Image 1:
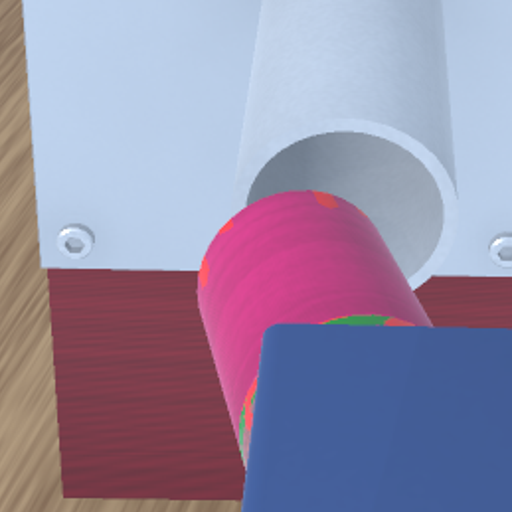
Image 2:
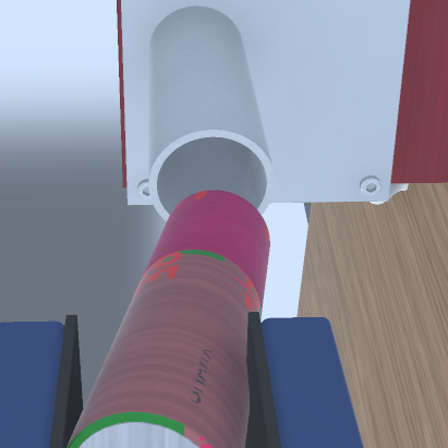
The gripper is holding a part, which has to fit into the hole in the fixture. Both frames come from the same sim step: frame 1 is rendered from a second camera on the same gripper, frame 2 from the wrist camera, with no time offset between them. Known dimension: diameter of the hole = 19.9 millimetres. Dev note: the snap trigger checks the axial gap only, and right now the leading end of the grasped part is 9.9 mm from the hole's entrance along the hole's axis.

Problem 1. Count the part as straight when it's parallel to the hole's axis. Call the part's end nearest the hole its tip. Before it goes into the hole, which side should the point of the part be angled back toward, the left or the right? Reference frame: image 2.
It should be angled back toward the left.
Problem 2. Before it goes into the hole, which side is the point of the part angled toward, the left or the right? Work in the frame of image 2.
It's angled toward the right.
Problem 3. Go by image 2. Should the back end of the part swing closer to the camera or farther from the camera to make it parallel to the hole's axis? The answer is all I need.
Farther
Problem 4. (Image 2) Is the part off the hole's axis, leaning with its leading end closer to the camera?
No
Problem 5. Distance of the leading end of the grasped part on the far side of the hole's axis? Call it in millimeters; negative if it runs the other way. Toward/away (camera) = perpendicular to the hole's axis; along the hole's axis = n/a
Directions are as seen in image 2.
4.6
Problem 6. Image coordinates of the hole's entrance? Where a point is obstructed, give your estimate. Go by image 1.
(344, 216)
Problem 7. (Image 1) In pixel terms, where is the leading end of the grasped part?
(293, 279)
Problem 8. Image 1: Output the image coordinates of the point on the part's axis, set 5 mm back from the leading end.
(303, 303)
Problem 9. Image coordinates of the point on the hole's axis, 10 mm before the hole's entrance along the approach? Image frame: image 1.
(342, 278)
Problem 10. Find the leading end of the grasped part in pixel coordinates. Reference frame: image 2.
(216, 239)
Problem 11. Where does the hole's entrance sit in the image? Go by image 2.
(211, 184)
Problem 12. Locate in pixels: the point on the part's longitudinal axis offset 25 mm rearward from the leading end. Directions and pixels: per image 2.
(197, 308)
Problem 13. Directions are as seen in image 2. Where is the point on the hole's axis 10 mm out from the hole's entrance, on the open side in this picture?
(215, 217)
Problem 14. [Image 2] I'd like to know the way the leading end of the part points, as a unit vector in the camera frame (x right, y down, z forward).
[0.18, -0.16, 0.97]
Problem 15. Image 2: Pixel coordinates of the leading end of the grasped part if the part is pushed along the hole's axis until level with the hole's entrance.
(213, 206)
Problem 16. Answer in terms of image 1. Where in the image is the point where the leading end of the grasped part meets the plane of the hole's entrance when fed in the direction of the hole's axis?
(298, 218)
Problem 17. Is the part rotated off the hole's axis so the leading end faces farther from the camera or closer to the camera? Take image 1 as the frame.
Farther
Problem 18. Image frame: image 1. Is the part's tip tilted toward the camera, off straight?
No.
